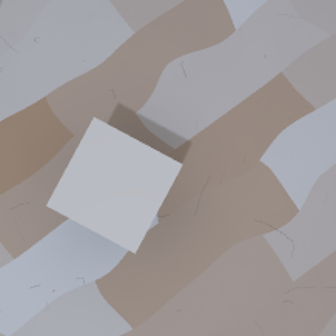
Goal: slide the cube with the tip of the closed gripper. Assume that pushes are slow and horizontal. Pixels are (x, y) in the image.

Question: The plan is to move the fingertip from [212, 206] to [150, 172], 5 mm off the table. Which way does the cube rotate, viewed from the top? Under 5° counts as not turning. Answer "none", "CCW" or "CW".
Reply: CCW
